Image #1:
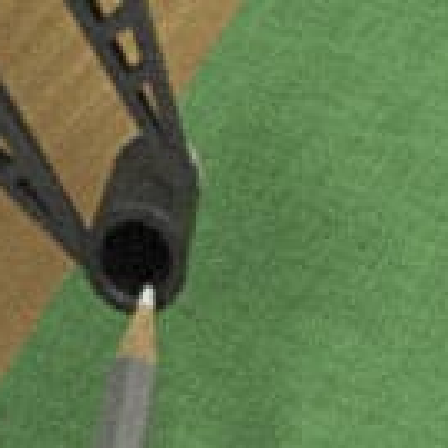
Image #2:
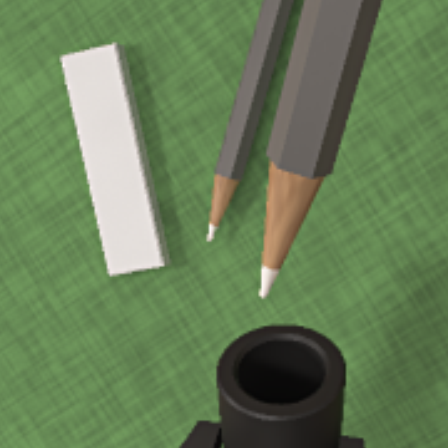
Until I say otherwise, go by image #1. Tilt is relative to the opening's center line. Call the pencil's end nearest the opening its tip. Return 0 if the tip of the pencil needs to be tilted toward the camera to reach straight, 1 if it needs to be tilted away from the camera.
1

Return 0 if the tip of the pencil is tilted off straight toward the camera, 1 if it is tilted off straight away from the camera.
0

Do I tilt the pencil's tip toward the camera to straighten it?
No.

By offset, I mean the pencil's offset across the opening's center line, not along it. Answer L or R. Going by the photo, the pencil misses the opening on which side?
R

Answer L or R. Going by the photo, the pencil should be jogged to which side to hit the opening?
L
